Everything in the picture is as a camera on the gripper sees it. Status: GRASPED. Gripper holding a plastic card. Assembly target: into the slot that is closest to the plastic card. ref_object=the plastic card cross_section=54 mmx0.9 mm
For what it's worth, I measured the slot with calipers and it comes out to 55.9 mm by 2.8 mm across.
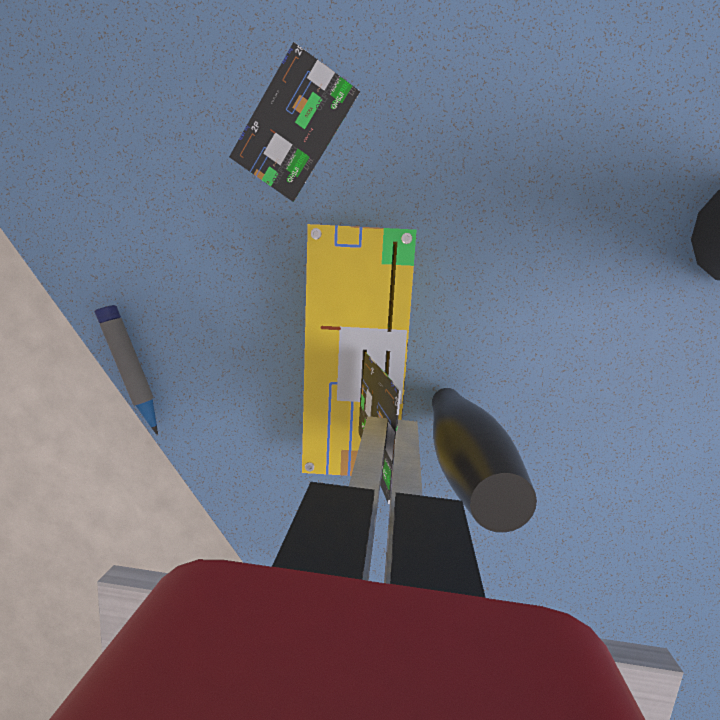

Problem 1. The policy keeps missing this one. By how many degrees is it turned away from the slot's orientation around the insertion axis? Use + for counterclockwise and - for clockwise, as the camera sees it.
-2°
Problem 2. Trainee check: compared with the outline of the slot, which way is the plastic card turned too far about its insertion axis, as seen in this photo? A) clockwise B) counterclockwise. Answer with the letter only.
A
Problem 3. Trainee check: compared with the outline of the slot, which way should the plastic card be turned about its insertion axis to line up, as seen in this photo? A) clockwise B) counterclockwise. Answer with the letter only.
B
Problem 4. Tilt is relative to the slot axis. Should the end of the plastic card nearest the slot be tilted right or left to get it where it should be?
right
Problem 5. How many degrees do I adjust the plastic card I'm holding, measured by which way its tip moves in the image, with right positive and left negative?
11°
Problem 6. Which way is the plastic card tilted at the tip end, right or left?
Left
